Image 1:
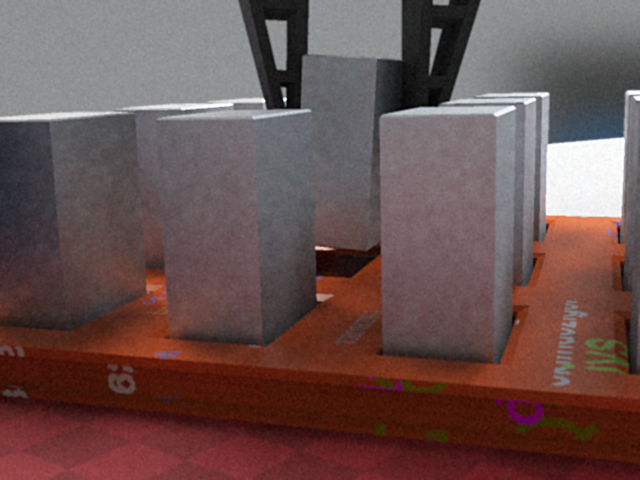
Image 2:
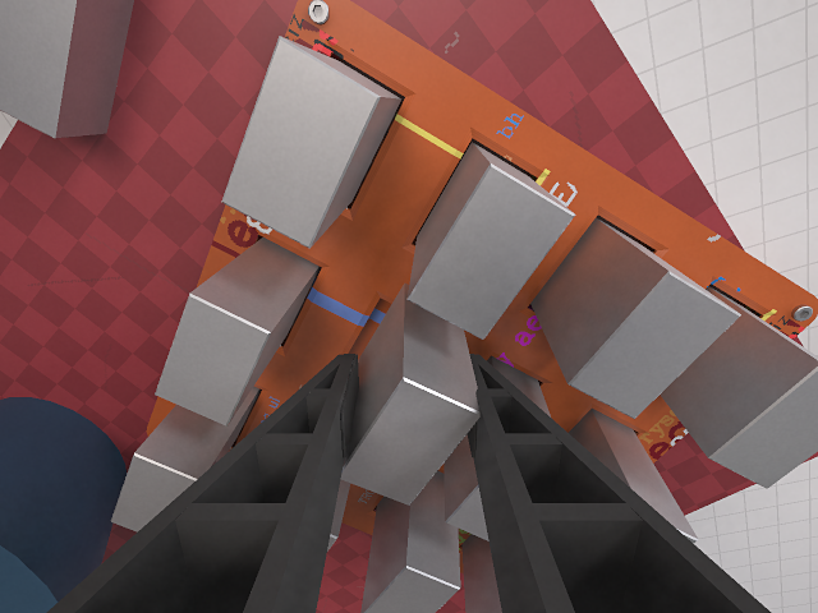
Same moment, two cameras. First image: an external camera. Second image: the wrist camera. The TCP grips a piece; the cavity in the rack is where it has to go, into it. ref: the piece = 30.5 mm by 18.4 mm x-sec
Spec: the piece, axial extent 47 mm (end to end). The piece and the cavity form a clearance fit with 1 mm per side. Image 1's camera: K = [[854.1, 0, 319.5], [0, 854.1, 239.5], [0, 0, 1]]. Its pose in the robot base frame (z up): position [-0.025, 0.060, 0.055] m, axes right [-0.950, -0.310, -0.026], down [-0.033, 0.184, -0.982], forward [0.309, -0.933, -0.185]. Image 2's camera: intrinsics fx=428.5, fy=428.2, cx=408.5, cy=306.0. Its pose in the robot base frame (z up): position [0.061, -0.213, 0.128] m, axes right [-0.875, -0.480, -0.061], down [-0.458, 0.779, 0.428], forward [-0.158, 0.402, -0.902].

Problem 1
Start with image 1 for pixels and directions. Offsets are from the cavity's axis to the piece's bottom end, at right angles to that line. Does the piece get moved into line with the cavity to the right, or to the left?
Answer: left
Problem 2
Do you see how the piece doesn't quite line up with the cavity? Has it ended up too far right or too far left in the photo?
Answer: It's ended up too far right.
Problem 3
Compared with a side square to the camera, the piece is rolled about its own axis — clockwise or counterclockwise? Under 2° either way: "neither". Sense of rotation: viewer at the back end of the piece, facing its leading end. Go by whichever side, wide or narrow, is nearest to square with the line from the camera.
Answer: Clockwise
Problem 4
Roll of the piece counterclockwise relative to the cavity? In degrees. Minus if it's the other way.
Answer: 0
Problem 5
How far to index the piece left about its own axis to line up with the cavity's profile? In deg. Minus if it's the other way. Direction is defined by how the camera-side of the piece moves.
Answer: 0
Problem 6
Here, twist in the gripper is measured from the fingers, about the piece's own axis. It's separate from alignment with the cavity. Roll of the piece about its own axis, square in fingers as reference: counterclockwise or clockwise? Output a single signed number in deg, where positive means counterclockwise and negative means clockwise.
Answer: -29
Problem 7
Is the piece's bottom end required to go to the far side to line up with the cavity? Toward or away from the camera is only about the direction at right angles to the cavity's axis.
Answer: No
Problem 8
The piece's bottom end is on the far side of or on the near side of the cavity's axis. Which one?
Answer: Far side
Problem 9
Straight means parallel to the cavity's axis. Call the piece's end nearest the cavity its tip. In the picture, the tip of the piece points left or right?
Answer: left
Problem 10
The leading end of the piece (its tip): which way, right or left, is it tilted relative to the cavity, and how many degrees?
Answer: Left, 4°
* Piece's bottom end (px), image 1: [348, 238]
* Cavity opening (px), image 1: [328, 259]
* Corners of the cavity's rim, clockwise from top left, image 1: [266, 271], [310, 245], [383, 248], [349, 275]
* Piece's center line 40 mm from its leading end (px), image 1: [355, 84]
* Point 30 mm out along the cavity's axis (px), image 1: [325, 140]
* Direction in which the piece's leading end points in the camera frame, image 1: [-0.04, 0.98, 0.19]
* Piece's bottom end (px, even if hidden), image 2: [406, 335]
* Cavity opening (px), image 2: [385, 353]
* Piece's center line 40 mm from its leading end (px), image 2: [406, 426]
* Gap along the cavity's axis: 3.5 mm
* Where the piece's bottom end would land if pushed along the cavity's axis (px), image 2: [407, 330]
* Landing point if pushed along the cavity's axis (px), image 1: [348, 251]
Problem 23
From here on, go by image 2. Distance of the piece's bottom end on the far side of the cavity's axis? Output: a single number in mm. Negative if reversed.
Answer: -9.9
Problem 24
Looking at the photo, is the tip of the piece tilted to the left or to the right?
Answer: To the left.
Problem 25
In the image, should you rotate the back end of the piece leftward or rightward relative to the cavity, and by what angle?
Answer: Leftward, 4°
